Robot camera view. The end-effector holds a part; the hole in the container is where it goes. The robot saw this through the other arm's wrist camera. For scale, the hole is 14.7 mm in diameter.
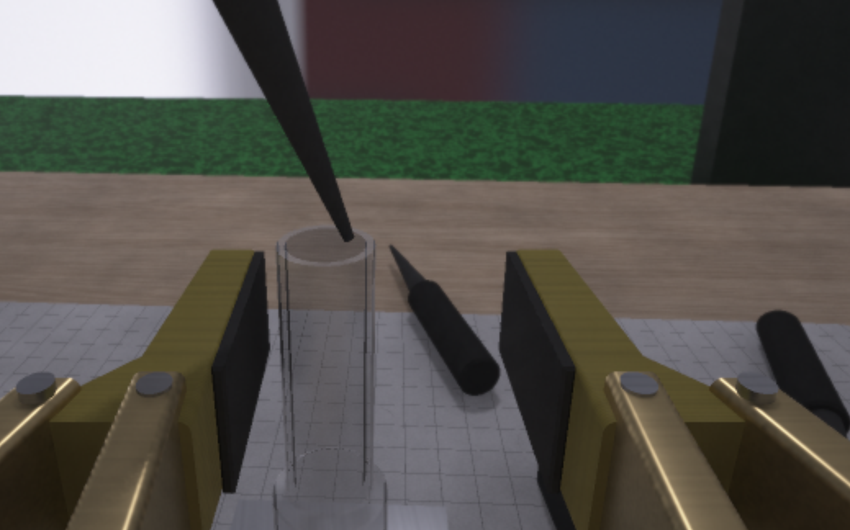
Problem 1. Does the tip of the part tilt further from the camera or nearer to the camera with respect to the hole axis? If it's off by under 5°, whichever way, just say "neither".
neither
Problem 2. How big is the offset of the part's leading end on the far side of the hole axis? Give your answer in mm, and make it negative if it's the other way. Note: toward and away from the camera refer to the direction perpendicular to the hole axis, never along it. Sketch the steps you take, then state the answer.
Tip at (349, 238), hole at (325, 244)
Gap along the axis ≈ 0.5 mm
Pushed straight in, it lands at (349, 241)
Its miss has a component of 2.3 px further from the camera
Scale that way ≈ 2.31 px/mm
Offset = 2.3 / 2.31 = 1.0 mm
Answer: +1.0
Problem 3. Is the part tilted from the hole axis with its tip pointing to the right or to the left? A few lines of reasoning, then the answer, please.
Tip at (349, 238)
30 mm back along its center line: (283, 85)
If it were straight, that would be at (348, 71)
The difference has a component of 65.4 px to the left
At about 6.13 px/mm, that's 65.4 / 6.13 = 10.7 mm
Its back end leans asin(10.7 / 30) = 21° that way, so its tip points to the right
Answer: right
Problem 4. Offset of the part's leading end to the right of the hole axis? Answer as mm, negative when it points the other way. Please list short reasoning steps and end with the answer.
Tip at (349, 238), hole at (325, 244)
Gap along the axis ≈ 0.5 mm
Pushed straight in, it lands at (349, 241)
Its miss has a component of 23.4 px to the right
Scale that way ≈ 5.59 px/mm
Offset = 23.4 / 5.59 = 4.2 mm
Answer: +4.2
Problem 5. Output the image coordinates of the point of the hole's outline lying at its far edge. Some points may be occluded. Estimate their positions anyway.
(326, 228)
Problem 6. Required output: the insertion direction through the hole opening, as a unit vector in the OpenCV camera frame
[0.00, 0.95, 0.32]
